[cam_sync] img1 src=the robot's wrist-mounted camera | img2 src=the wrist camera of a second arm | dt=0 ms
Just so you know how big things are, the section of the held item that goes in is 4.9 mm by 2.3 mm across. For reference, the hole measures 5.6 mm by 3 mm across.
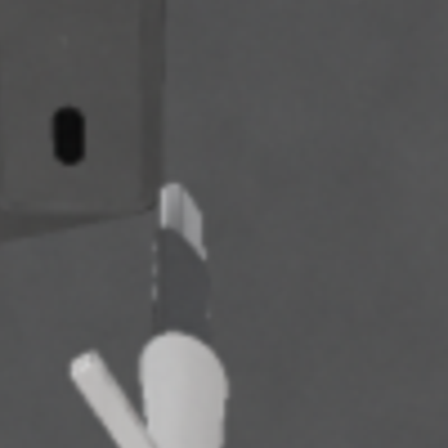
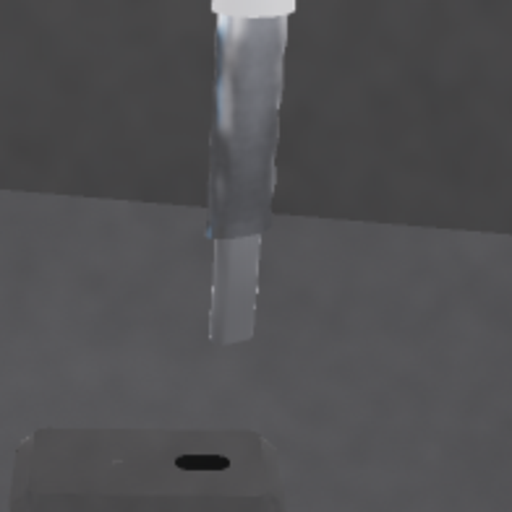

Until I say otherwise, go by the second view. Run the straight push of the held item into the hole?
No. Roll the held item 29.5 degrees clockwise, as seen from its rear end. Shift the held item 2.3 mm to the left and 10.2 mm nearer to the camera. Then guide it straight in.
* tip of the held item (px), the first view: [181, 207]
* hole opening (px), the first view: [68, 136]
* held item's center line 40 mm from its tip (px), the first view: [184, 437]
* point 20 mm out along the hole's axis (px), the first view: [59, 228]
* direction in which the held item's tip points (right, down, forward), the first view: [-0.01, -0.59, 0.81]
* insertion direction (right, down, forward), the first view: [-0.01, -0.58, 0.81]
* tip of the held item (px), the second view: [231, 337]
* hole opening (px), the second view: [202, 462]
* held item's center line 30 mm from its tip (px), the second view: [252, 23]
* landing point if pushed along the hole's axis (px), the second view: [226, 413]
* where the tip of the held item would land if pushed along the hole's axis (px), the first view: [180, 167]
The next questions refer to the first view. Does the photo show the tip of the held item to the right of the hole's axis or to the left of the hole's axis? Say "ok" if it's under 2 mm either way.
right
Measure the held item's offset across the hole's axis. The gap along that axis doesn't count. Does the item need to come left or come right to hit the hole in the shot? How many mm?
Left, 10.2 mm
